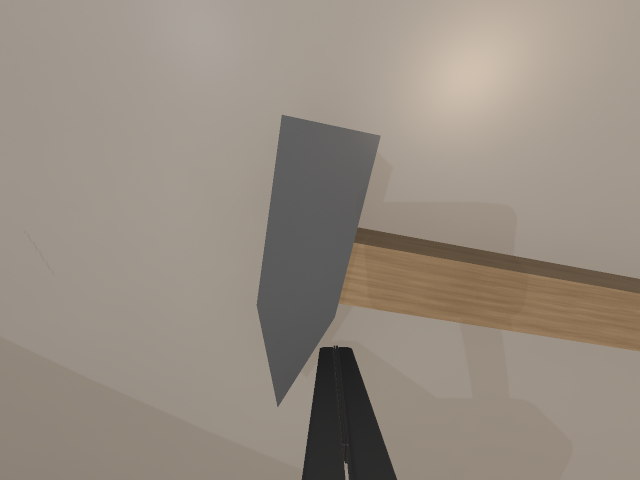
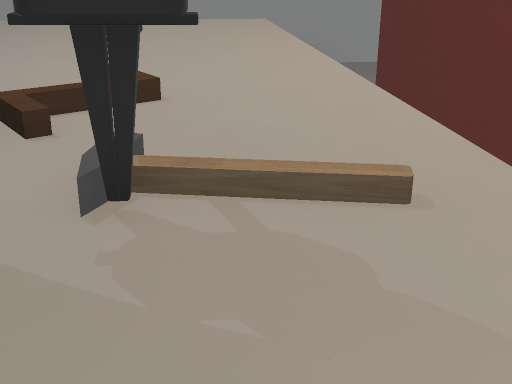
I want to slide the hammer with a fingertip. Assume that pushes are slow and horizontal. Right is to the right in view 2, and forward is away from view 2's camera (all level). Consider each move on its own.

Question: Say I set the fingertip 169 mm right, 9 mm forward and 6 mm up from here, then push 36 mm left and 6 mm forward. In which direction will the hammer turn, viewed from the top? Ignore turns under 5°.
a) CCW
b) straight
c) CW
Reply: b

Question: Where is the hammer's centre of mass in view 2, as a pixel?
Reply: (127, 167)

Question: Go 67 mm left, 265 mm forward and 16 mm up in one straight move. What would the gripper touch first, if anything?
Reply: The hammer

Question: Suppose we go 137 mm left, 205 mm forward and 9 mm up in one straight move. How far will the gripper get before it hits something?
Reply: About 9 mm
